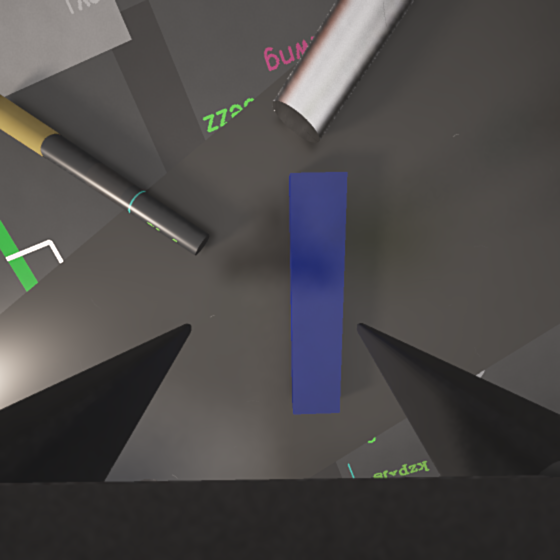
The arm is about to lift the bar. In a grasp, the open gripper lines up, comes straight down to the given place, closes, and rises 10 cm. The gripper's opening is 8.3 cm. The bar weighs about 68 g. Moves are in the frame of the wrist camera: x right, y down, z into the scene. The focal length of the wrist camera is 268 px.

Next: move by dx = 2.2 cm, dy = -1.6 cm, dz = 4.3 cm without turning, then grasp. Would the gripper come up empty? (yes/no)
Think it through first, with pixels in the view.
Open fingertips: (246, 291) and (371, 291)
Their height above the table: 0.8 cm
Way in: clear.
The fingers overlap it by 0.6 cm from their tips.
Width at the pads: 3.3 cm
Once gripped, the pads press on it head-on.
Weight: about 68 g
Center of mass: (315, 302), 0.8 cm horizontally from the middle of where it's gripped
The pads can hold that.
Answer: no
